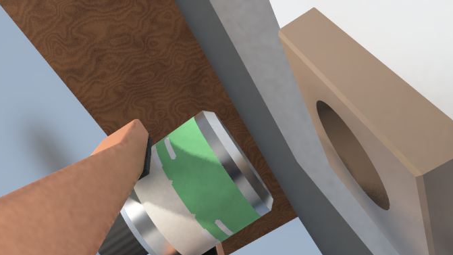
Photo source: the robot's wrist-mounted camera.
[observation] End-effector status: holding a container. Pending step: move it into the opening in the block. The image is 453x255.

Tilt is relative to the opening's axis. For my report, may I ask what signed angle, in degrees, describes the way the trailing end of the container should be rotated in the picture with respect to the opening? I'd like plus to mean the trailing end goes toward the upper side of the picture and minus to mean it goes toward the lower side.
+3.3°

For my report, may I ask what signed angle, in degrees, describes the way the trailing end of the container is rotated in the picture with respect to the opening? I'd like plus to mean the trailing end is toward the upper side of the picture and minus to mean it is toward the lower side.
-3.3°

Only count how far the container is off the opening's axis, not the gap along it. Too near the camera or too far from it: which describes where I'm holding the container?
Too near the camera.

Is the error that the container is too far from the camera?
No

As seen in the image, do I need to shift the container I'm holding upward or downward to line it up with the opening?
downward

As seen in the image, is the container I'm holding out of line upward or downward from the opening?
upward

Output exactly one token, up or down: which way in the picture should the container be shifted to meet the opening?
down
